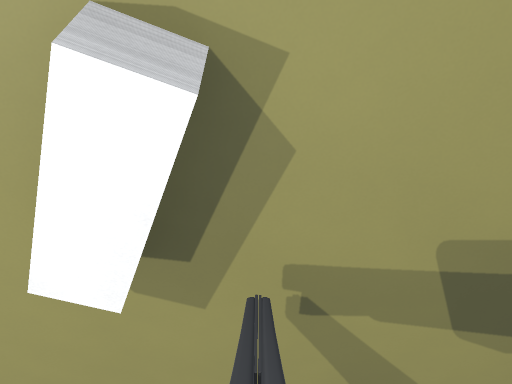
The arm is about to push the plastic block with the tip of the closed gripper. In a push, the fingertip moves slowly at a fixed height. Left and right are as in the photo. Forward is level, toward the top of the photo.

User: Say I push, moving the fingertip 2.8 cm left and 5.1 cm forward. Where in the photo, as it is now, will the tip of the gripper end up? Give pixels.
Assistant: [135, 178]

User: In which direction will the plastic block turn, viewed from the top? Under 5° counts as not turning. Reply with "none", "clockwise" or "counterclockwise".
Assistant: counterclockwise
